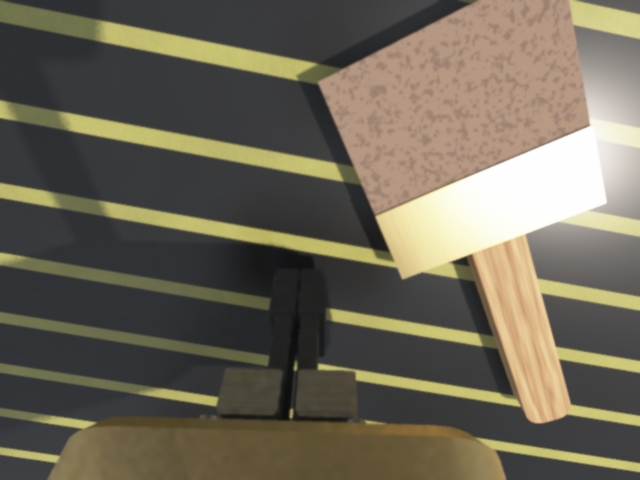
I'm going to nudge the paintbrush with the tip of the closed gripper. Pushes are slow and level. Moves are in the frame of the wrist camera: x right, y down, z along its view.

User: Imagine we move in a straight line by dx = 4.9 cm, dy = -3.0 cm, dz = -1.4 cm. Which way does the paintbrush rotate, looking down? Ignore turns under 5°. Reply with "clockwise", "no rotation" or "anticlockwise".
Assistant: clockwise

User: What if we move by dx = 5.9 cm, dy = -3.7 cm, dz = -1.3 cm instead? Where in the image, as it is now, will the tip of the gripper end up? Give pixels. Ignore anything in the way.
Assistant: [465, 194]
